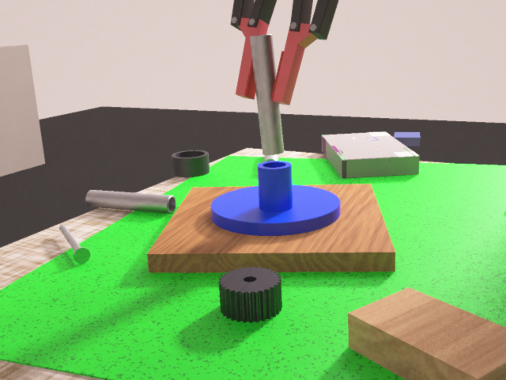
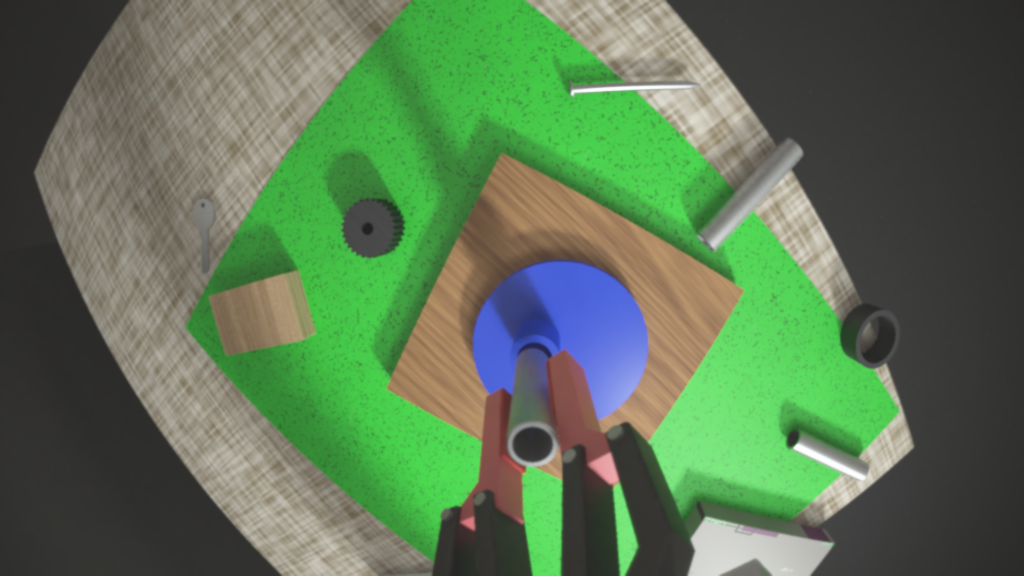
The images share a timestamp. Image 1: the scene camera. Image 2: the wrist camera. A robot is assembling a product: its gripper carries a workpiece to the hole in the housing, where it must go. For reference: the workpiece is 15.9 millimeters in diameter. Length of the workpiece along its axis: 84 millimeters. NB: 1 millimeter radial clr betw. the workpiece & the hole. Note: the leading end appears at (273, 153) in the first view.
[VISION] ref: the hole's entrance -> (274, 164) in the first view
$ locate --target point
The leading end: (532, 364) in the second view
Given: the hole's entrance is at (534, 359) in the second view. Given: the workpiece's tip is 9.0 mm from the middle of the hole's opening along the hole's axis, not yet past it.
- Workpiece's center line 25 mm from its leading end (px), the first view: (269, 119)
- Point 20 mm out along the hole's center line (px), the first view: (273, 138)
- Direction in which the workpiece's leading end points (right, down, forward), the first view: [0.11, 0.97, 0.23]
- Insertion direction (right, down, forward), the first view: [0.05, 0.96, 0.27]
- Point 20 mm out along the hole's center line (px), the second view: (532, 373)
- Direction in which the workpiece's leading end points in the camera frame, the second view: [0.04, -0.13, 0.99]
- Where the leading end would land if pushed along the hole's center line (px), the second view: (533, 358)
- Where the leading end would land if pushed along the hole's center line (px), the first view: (273, 165)
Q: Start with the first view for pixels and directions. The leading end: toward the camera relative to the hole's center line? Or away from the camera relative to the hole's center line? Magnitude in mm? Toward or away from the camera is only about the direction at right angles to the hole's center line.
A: 0.7 mm toward
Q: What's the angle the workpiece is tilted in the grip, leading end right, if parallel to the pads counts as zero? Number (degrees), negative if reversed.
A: 11.0
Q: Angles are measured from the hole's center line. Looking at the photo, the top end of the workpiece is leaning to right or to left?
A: left
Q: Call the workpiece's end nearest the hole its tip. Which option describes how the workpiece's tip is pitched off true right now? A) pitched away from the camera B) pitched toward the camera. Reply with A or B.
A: B
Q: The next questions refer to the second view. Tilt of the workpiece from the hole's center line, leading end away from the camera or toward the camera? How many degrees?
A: 3.2° away
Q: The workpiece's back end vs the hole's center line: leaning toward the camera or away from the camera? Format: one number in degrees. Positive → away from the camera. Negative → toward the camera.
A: -3.2
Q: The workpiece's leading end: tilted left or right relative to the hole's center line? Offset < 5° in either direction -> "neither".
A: neither
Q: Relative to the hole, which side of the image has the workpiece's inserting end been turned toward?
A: Left
